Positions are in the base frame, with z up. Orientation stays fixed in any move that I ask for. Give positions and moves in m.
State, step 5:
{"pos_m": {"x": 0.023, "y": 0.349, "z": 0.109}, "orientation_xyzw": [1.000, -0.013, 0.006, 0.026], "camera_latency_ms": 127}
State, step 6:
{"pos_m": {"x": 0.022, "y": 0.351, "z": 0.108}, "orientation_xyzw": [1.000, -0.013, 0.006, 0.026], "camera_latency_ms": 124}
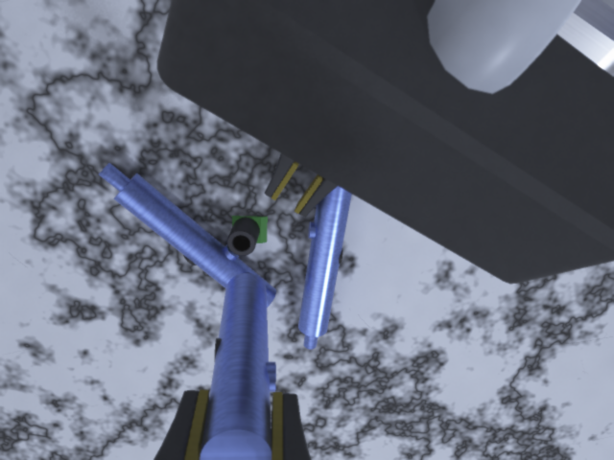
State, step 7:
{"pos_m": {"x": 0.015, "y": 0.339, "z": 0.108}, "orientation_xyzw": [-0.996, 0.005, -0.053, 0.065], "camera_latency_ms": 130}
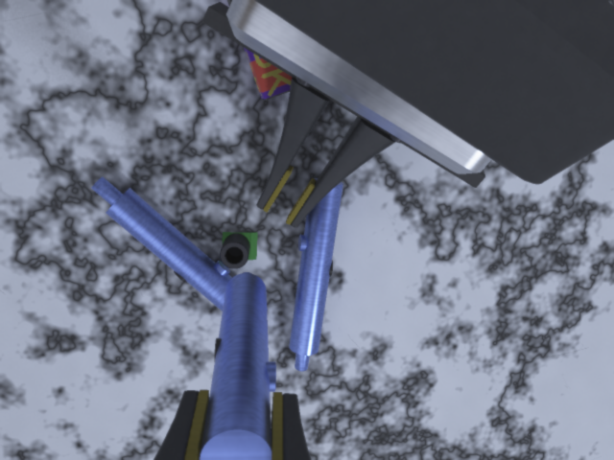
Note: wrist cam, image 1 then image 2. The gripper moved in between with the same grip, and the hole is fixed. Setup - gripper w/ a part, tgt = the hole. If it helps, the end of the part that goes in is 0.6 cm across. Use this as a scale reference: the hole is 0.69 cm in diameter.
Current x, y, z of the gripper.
{"x": 0.015, "y": 0.339, "z": 0.108}
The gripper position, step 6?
{"x": 0.022, "y": 0.351, "z": 0.108}
